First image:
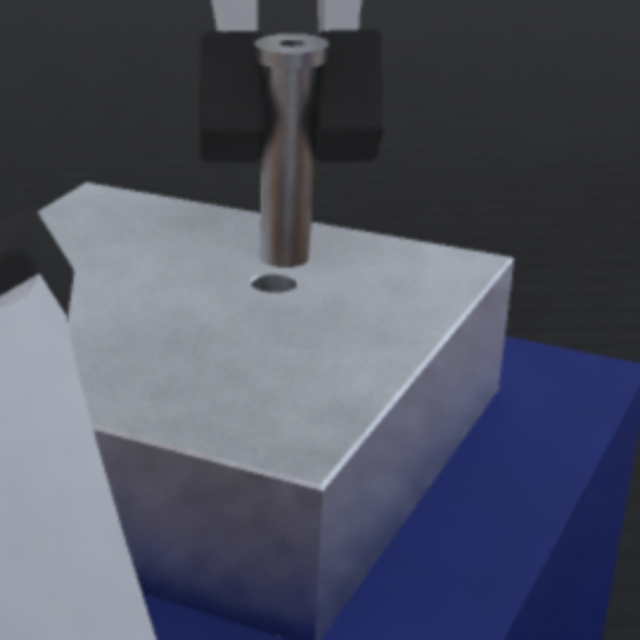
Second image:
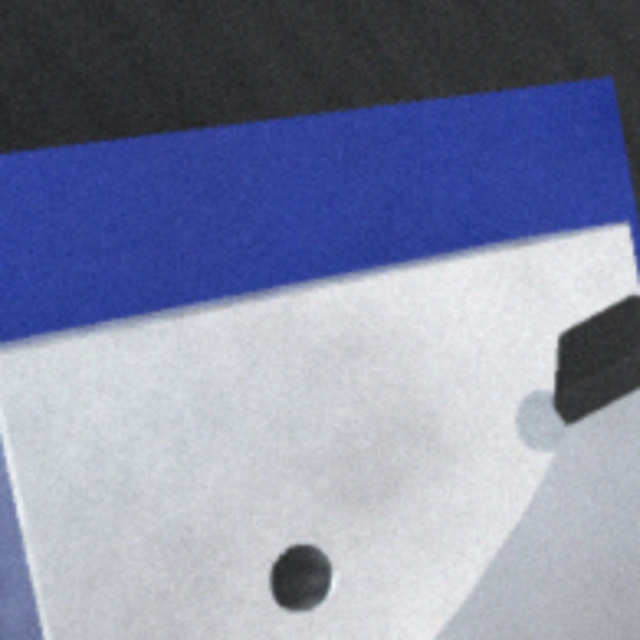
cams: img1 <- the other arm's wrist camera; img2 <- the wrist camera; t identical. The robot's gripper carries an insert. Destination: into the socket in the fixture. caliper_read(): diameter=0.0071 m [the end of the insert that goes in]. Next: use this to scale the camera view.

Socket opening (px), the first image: (274, 282)
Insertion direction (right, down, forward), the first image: [0.03, 0.87, 0.49]
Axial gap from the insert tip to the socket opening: 16.0 mm
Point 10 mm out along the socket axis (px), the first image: (276, 225)
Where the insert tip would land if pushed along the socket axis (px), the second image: (467, 417)
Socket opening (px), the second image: (303, 578)
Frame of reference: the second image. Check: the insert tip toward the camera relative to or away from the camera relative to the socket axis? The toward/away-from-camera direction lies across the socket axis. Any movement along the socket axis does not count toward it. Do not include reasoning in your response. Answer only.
Away
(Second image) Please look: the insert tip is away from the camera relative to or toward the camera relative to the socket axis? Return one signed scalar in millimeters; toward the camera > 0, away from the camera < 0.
-18.1
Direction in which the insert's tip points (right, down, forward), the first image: [0.03, 0.87, 0.49]
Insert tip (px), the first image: (284, 257)
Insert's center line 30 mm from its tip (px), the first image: (291, 44)
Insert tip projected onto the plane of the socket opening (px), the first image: (281, 358)
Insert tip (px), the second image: (542, 420)
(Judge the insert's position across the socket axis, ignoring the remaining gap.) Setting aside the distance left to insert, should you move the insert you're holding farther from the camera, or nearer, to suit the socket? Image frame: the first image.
Farther
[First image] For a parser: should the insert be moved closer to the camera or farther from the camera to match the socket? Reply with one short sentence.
It should be moved farther from the camera.
